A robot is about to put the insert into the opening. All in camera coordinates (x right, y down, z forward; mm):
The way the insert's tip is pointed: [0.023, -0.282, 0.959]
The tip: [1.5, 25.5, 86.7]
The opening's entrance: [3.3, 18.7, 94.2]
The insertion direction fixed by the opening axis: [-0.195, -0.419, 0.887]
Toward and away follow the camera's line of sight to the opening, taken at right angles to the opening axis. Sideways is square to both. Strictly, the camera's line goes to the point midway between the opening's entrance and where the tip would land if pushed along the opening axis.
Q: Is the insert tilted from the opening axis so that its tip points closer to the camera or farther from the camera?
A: Farther
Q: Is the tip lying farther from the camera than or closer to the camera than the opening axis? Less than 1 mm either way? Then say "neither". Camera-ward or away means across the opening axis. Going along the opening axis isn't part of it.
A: Farther
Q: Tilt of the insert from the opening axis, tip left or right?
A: Right
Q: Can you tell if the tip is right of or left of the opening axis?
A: Left
